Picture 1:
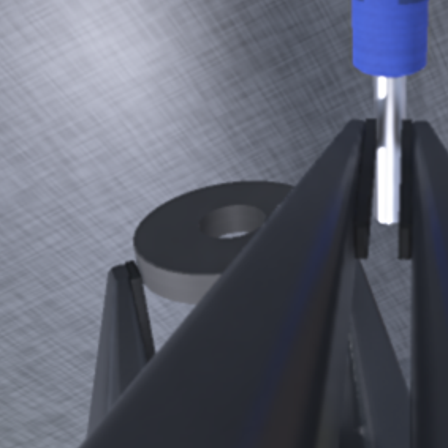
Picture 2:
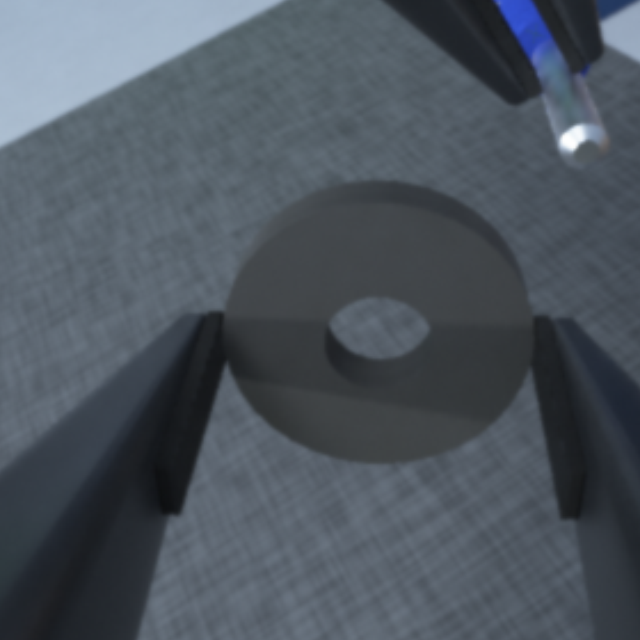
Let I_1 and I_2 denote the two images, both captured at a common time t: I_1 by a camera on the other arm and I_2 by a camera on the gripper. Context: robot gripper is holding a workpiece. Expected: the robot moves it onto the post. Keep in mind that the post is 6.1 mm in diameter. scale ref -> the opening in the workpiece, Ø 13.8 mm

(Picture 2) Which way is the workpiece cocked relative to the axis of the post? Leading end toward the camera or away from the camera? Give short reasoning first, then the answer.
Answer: If it were straight, the workpiece would be seen about 36° from end-on
It's seen about 32° from end-on
Its tail end leans 36 - 32 = 4° toward the camera, so its leading end points away from the camera
Answer: away
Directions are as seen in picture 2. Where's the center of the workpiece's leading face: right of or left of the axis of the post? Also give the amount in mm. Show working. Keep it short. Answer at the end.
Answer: Leading end at [380, 315], post at [586, 152]
Gap along the axis ≈ 3.9 mm
Pushed straight on, it lands at [380, 298]
Its miss has a component of 222.6 px left
Scale that way ≈ 7.75 px/mm
Offset = 222.6 / 7.75 = 28.7 mm
Answer: 28.7 mm left
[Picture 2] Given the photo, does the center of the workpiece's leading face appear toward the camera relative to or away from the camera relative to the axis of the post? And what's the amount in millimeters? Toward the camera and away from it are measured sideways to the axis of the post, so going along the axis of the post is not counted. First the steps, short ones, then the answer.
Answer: Picture 2: leading end at [380, 315], post at [586, 152]
Picture 1: leading end at [231, 220], post at [388, 220]
Let g be the gap along the axis, d the offset away from picture 2's camera, and s the offset to the right in picture 2
s ≈ -28.7 mm
In picture 2 it looks 10.3 mm out along the axis: 0.47 g + 0.85 d + 0.23 s = 10.3
In picture 1 it looks 0.2 mm out along the axis: 0.84 g - 0.51 d - 0.2 s = 0.2
Solving: g = 4.1 mm, d = 17.6 mm
Answer: 17.6 mm away
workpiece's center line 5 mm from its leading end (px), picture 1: [234, 241]
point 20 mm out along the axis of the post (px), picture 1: [388, 298]
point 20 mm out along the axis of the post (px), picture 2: [617, 235]
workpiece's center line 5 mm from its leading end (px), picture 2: [379, 336]
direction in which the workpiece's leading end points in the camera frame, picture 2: [0.00, -0.51, 0.86]
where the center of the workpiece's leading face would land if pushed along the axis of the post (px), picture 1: [230, 204]
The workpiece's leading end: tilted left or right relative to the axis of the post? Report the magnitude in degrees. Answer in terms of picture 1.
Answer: 1 deg left
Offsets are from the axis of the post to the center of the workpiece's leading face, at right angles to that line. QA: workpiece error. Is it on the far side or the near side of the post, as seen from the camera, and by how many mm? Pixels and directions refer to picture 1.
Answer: Far side, 10.5 mm
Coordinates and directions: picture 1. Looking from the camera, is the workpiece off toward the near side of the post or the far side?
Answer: Far side
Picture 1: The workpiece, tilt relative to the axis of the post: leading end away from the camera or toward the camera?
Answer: away
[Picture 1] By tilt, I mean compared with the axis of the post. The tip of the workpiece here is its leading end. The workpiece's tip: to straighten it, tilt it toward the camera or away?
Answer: Toward, by 4°.
